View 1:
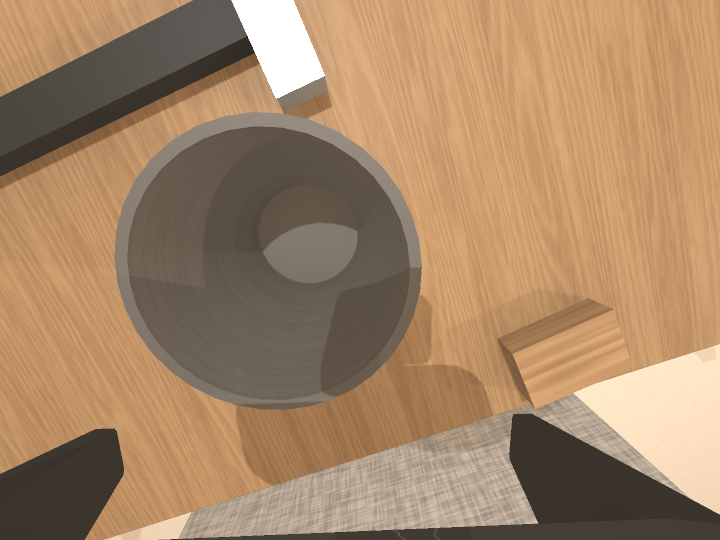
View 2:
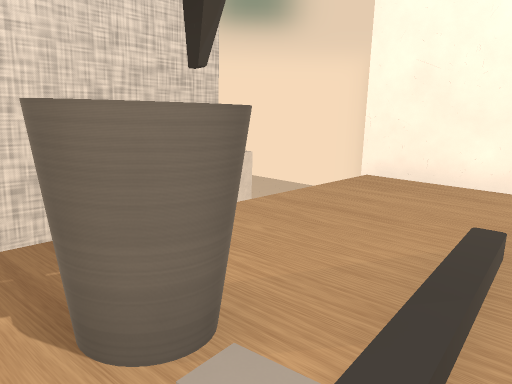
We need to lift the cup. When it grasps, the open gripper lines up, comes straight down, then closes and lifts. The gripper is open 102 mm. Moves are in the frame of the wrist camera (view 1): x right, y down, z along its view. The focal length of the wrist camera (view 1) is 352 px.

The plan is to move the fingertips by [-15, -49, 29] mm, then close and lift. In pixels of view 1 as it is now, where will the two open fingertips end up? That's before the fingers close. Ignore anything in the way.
[134, 262] and [432, 255]

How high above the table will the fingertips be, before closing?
79 mm

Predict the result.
It's held firmly, and lifts cleanly.

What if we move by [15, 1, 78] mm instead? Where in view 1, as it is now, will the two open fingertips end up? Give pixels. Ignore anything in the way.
[262, 368] and [472, 361]

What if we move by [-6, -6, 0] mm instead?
[97, 428] and [487, 414]
